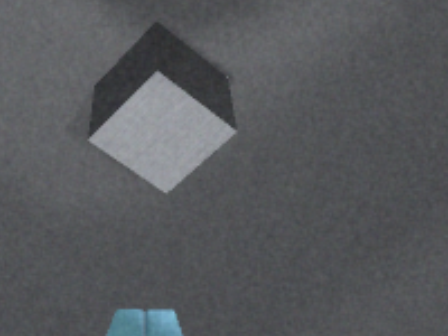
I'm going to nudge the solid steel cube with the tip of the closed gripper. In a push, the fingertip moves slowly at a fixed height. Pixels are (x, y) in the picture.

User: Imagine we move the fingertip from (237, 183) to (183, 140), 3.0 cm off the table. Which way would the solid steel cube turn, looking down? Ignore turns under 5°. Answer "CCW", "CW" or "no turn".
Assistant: no turn
